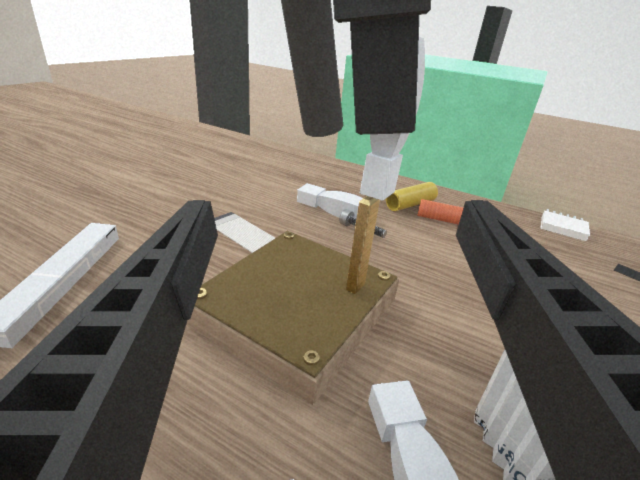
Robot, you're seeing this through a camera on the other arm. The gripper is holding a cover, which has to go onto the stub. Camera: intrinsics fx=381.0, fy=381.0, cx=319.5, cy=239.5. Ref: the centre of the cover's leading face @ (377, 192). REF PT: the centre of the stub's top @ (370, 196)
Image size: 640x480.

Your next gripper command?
Swing the cover's tail end 5 degrees toward the viewer, pivoting on its leading end. Twist it 4 degrees clockwise, as seen from its tail end. Shift the cover 3 mm to the left and 2 mm toward the viewer. Then push it straight on.
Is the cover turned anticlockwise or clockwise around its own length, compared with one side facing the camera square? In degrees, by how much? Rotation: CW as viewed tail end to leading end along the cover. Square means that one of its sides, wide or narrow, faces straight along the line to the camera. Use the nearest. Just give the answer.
Clockwise, 17 degrees
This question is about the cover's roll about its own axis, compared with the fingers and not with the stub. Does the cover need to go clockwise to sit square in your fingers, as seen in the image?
No
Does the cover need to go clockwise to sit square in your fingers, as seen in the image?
No
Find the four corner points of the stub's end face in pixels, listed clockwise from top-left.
(362, 198), (370, 192), (378, 195), (369, 201)
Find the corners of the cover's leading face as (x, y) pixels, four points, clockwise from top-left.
(358, 193), (372, 185), (394, 192), (382, 201)
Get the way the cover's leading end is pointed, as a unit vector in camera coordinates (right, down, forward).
[-0.13, 0.89, 0.44]
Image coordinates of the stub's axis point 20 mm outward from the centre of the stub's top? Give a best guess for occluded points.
(377, 151)
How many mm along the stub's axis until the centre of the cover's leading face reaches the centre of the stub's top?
1 mm
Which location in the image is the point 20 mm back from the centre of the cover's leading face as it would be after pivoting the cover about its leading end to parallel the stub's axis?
(385, 147)
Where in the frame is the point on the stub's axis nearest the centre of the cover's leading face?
(370, 193)
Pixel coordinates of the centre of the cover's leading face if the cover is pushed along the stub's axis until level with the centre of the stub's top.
(376, 195)
